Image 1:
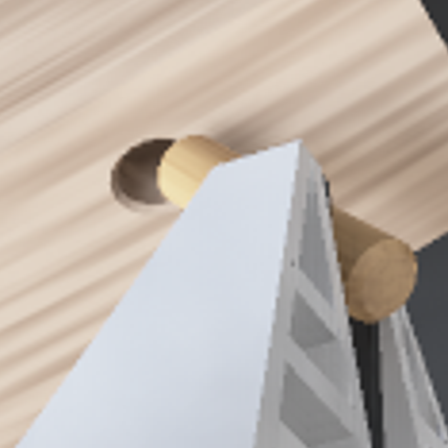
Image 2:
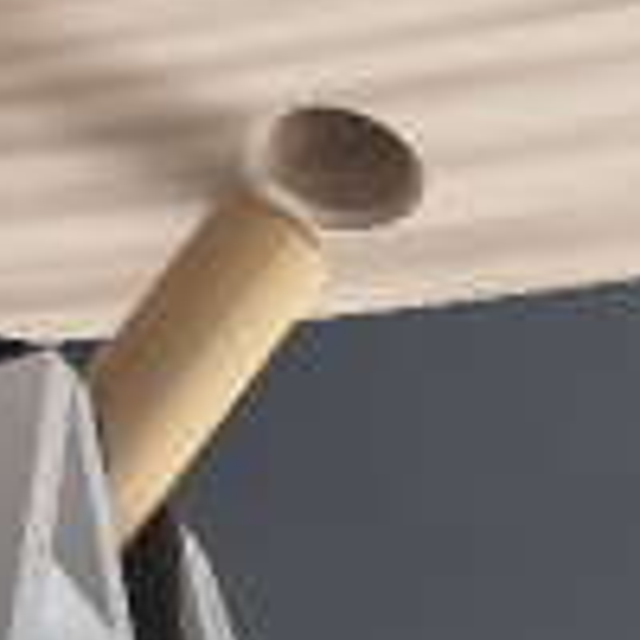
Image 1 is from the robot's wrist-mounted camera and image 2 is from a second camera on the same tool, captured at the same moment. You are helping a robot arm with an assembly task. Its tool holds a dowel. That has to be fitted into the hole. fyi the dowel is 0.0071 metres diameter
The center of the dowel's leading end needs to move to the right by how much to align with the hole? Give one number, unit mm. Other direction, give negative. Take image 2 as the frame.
2.0
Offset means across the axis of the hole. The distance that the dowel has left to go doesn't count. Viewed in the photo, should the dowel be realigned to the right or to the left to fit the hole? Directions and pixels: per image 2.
Right
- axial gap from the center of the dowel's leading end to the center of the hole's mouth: 2.4 mm
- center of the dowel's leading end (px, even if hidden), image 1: (186, 167)
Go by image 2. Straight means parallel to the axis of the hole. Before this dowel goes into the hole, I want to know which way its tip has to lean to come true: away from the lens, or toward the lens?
Away from the lens
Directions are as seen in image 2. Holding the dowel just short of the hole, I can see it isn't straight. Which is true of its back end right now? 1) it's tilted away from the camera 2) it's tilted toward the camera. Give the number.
1
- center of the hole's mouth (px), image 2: (332, 170)
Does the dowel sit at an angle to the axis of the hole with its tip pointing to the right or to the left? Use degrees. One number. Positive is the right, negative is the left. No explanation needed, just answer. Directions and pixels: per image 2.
19
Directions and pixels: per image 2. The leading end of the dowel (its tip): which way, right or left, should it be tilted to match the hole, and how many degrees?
Left, 19°
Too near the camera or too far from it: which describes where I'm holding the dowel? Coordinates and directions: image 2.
Too far from it.
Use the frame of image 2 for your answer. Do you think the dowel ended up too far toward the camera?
No
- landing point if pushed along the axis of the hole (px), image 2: (288, 195)
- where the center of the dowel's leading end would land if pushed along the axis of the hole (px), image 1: (181, 152)
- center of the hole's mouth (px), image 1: (160, 177)
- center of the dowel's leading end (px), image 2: (278, 228)
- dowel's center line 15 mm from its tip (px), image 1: (277, 221)
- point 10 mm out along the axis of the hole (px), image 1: (180, 244)
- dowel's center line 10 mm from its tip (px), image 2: (170, 372)
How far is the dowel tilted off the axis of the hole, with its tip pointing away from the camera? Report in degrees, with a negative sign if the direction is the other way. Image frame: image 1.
10
